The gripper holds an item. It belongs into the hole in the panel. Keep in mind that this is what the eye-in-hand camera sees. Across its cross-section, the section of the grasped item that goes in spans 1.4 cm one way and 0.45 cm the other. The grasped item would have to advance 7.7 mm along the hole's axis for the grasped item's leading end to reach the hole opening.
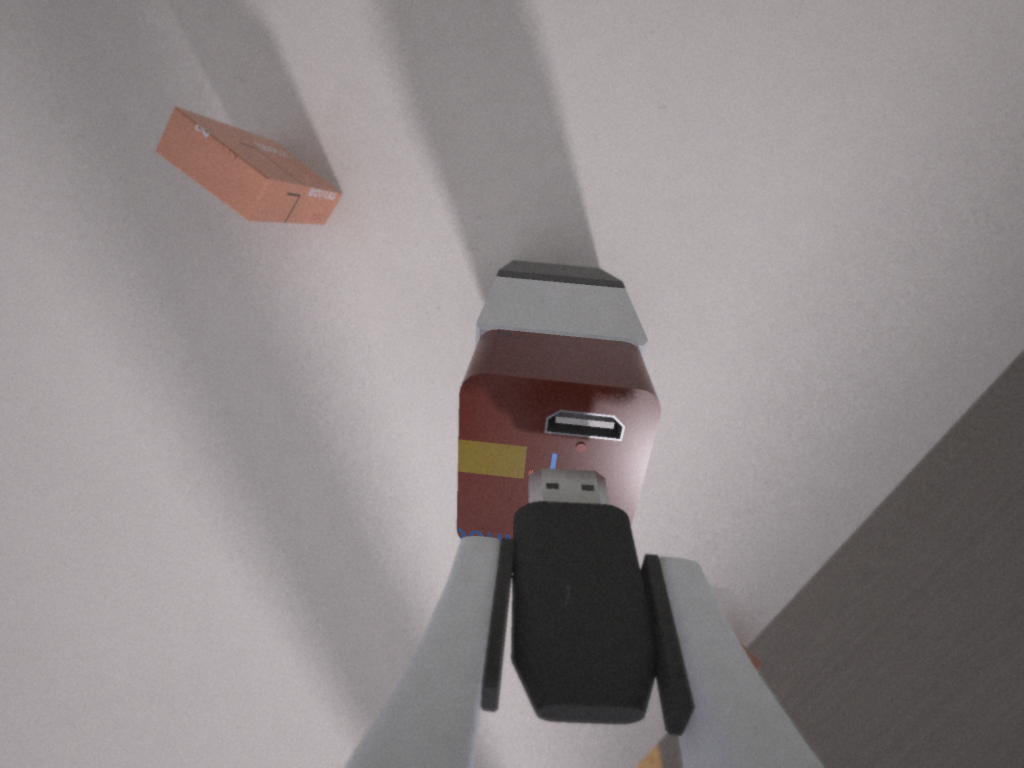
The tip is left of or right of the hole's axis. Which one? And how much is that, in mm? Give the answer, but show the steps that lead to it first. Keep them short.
Tip at (566,476), hole at (585,424)
Gap along the axis ≈ 7.7 mm
Pushed straight in, it lands at (566,451)
Its miss has a component of 20.4 px left
Scale that way ≈ 5.16 px/mm
Offset = 20.4 / 5.16 = 4.0 mm
=> 4.0 mm left
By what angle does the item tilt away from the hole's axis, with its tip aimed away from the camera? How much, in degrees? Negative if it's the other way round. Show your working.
Tip at (566,476)
30 mm back along its center line: (583,649)
If it were straight, that would be at (570,628)
The difference has a component of 23.6 px away from the camera
At about 4.8 px/mm, that's 23.6 / 4.8 = 4.9 mm
Its back end leans asin(4.9 / 30) = 9° that way, so its tip points toward the camera
=> -9
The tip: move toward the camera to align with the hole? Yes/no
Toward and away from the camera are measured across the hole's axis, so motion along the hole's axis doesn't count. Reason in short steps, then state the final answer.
Tip at (566,476), hole at (585,424)
Gap along the axis ≈ 7.7 mm
Pushed straight in, it lands at (566,451)
Its miss has a component of 26.0 px away from the camera
Scale that way ≈ 4.23 px/mm
Offset = 26.0 / 4.23 = 6.1 mm
=> yes
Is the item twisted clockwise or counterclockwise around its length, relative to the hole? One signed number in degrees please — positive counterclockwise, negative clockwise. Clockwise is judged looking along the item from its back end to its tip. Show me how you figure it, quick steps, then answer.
Across its tip, its midline runs from (528,475) to (604,478)
Matched to the hole, that would run from (529,474) to (604,478)
So it's rolled about 1° counterclockwise
=> 1
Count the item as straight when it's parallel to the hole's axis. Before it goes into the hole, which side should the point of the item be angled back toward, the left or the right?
It should be angled back toward the right.
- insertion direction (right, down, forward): [0.09, -0.47, 0.88]
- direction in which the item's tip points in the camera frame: [0.02, -0.61, 0.79]
